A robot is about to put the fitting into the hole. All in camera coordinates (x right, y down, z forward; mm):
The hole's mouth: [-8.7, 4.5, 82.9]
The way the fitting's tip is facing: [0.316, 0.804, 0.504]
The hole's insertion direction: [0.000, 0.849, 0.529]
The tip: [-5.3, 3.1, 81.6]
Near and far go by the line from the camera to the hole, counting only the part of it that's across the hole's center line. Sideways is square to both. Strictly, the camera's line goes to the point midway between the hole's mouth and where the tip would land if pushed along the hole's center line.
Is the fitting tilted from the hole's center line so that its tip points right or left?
right
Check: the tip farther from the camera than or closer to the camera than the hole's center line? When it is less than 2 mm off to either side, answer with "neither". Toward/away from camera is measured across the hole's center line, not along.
neither
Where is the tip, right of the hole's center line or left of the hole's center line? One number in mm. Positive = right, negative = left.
3.4
